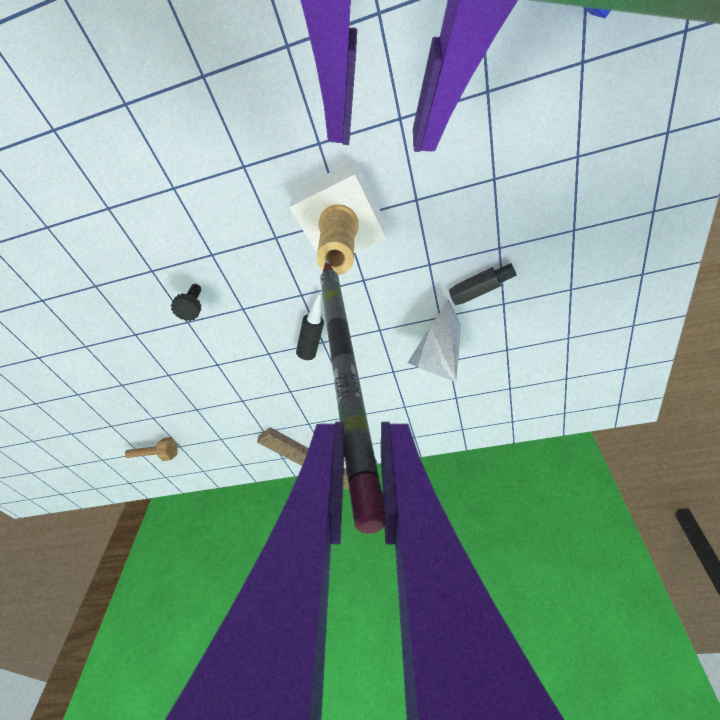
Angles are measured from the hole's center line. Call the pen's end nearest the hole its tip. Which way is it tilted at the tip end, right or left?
left

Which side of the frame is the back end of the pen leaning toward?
Right

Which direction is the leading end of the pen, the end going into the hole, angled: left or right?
left

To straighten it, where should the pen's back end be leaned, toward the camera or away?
It should be leaned away from the camera.

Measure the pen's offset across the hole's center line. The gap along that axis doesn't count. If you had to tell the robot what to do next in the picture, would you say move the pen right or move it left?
I'd say move it right.

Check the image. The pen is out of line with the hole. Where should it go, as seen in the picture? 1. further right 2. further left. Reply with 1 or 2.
1

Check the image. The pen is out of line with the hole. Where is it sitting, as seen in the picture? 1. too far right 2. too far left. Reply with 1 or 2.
2

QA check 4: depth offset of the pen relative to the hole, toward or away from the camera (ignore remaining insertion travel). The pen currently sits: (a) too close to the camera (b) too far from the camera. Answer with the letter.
a
